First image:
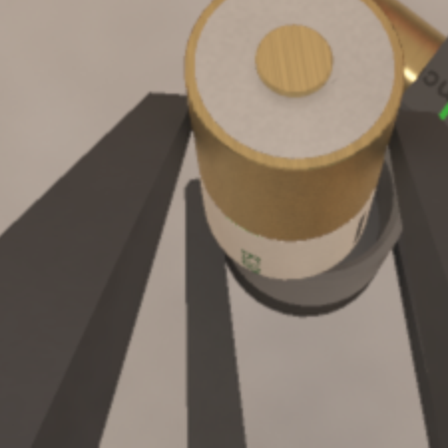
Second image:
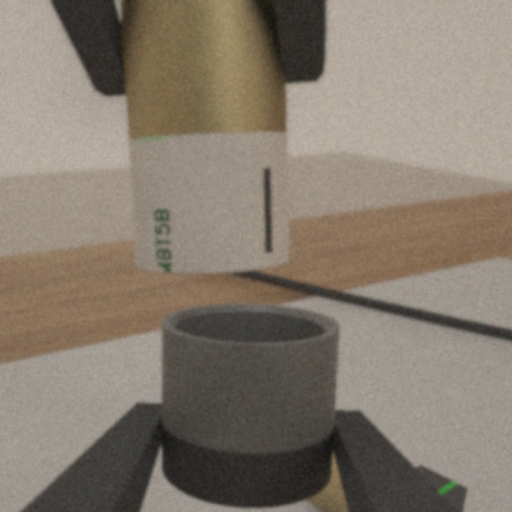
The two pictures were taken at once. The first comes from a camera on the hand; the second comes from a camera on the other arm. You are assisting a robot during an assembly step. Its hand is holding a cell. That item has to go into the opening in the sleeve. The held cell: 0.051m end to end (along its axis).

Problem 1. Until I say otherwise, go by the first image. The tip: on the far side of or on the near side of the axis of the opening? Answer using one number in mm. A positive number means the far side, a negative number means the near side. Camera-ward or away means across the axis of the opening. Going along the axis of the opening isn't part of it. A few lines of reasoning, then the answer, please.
The first image: tip at (286, 196), opening at (316, 186)
The second image: tip at (212, 263), opening at (250, 321)
Let g be the gap along the axis, d the offset away from the first image's camera, and s the offset to the right in the first image
s ≈ -4.2 mm
In the first image it looks -3.1 mm out along the axis: 0.33 g + 0.94 d + 0.03 s = -3.1
In the second image it looks 9.8 mm out along the axis: 0.97 g + 0.21 d - 0.09 s = 9.8
Solving: g = 11.3 mm, d = -7.1 mm
=> -7.1
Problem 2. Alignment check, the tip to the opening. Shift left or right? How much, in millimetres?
Right, 4.2 mm
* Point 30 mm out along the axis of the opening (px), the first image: (336, 120)
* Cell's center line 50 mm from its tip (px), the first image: (293, 62)
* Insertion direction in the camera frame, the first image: [-0.01, 0.51, 0.86]
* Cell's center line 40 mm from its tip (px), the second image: (203, 13)
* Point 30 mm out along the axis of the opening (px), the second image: (255, 150)
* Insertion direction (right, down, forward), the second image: [-0.01, 0.98, 0.22]
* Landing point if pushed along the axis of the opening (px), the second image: (211, 326)
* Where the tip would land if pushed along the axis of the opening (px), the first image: (281, 217)
